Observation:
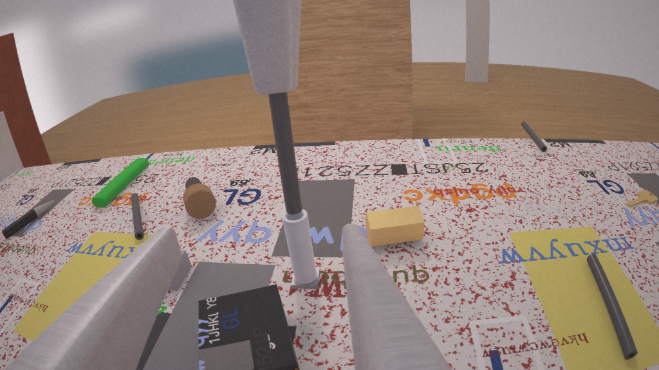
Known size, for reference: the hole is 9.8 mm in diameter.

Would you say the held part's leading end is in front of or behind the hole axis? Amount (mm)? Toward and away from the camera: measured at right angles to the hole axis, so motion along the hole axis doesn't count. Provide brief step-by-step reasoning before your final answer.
Tip at [294, 210], hole at [294, 214]
Gap along the axis ≈ 11.6 mm
Pushed straight in, it lands at [297, 228]
Its miss has a component of 13.8 px toward the viewer
Scale that way ≈ 1.05 px/mm
Offset = 13.8 / 1.05 = 13.1 mm
So: 13.1 mm in front
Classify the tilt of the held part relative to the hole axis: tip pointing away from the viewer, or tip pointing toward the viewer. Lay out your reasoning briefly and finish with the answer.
Tip at [294, 210]
50 mm back along its center line: [280, 113]
If it were straight, that would be at [279, 115]
The difference has a component of 2.1 px away from the viewer
At about 0.64 px/mm, that's 2.1 / 0.64 = 3.3 mm
Its top leans asin(3.3 / 50) = 4° that way, so its tip points toward the viewer
So: toward
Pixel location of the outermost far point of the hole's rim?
[293, 210]
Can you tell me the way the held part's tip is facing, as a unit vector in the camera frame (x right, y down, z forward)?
[0.08, 0.89, 0.44]
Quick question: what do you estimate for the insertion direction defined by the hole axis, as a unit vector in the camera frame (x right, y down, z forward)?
[0.09, 0.86, 0.50]
